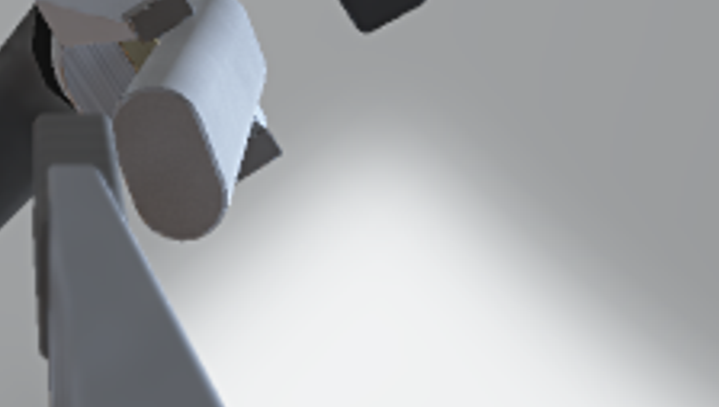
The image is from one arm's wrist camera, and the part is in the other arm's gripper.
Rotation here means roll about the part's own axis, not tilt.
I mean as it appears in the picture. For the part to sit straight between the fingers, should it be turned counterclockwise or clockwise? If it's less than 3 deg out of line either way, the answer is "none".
counterclockwise
